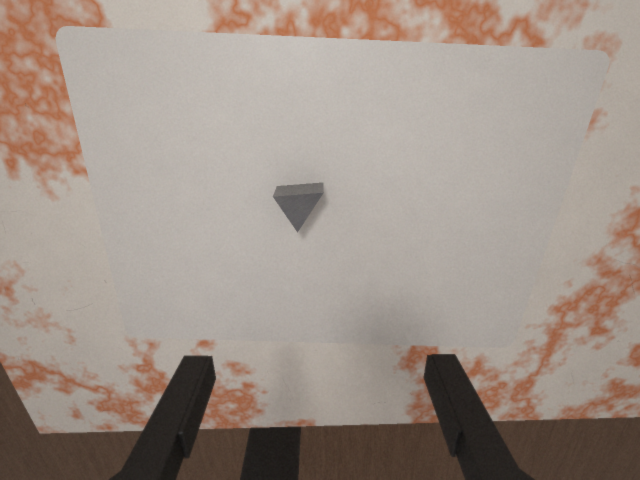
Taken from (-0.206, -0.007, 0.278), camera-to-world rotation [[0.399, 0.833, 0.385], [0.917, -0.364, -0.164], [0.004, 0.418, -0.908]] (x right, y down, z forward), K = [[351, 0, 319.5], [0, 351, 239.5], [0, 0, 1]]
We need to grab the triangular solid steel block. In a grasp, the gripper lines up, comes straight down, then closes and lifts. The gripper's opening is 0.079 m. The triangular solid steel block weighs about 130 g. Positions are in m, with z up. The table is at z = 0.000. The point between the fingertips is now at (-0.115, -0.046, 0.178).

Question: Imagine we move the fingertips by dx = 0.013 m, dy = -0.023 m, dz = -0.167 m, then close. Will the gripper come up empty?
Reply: Yes.

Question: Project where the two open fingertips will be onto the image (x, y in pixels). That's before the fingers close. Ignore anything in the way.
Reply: (252, 236) and (347, 236)

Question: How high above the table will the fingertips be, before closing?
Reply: 0.011 m

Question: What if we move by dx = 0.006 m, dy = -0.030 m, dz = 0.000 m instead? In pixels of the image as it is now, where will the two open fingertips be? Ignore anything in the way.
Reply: (156, 400) and (355, 399)

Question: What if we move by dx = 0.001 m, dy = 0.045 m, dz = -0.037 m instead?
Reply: (324, 277) and (499, 276)
